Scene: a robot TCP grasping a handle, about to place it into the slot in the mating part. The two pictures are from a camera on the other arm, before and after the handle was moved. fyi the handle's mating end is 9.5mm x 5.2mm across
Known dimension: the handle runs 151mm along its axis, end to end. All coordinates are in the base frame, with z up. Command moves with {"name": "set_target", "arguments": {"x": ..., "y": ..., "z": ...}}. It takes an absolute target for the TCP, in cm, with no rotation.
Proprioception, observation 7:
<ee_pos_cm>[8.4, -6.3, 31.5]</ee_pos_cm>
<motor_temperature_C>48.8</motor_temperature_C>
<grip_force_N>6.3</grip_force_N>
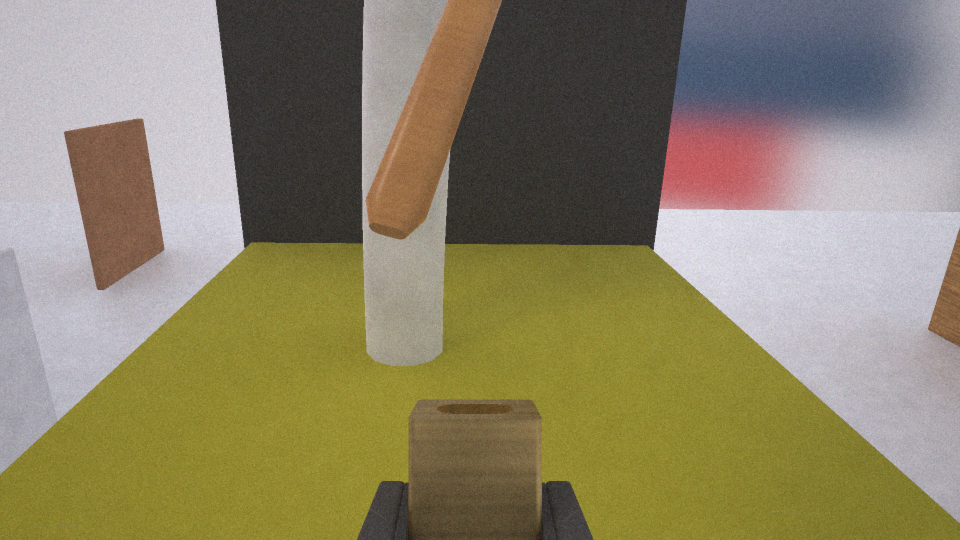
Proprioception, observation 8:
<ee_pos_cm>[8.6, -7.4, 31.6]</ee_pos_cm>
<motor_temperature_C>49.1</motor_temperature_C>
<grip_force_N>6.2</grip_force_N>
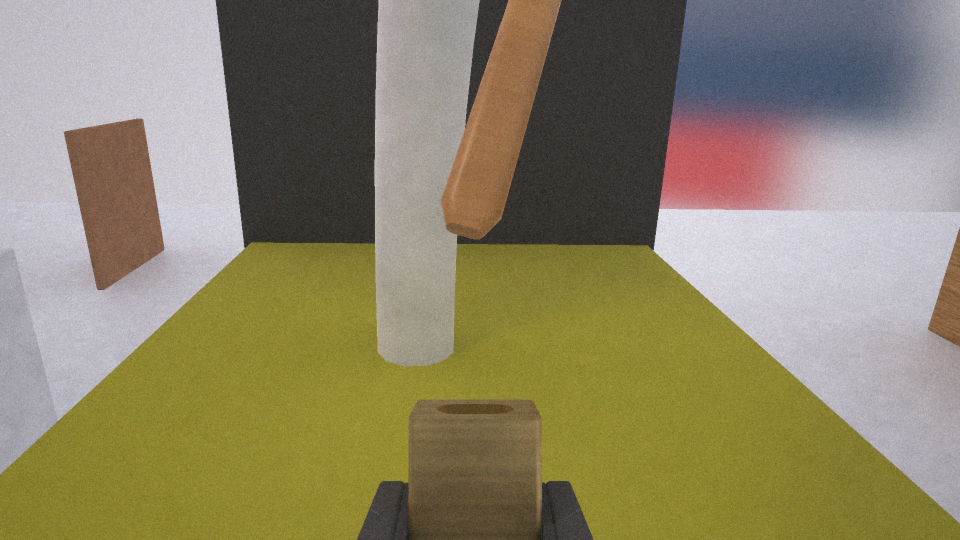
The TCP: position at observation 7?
[8.4, -6.3, 31.5]
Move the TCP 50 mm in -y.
{"name": "set_target", "arguments": {"x": 8.6, "y": -12.4, "z": 31.6}}
